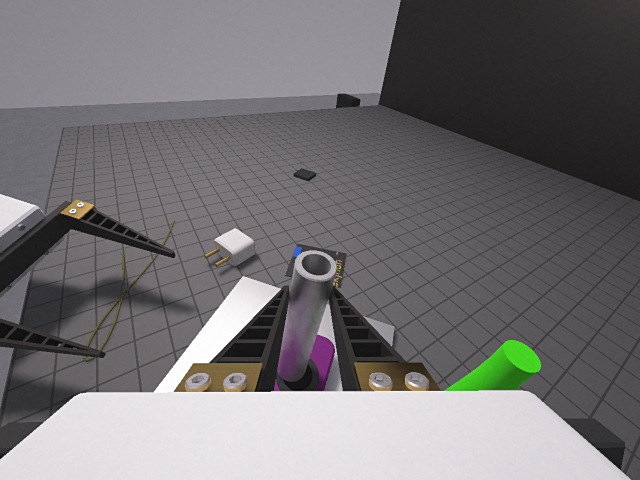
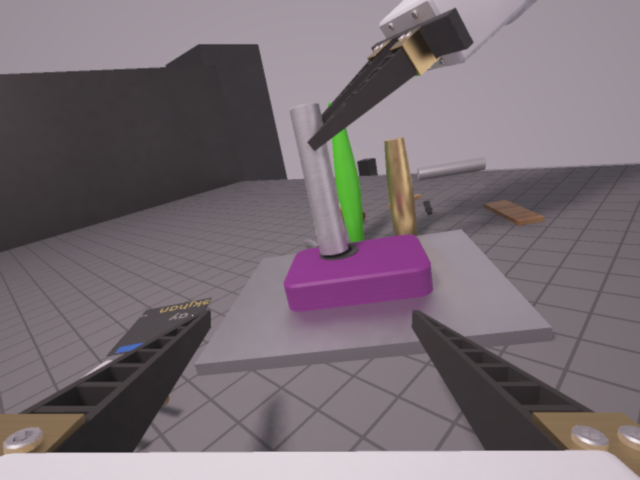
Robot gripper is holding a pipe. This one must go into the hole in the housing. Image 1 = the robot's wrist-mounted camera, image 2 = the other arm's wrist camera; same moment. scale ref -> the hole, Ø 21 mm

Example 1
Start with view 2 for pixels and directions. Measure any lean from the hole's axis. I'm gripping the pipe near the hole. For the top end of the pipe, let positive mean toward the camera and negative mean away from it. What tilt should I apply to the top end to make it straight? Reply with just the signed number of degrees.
5

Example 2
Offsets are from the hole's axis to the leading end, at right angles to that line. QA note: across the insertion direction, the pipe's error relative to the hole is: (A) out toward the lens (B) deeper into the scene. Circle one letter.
A

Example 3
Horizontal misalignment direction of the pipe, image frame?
left

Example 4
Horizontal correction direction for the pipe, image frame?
right
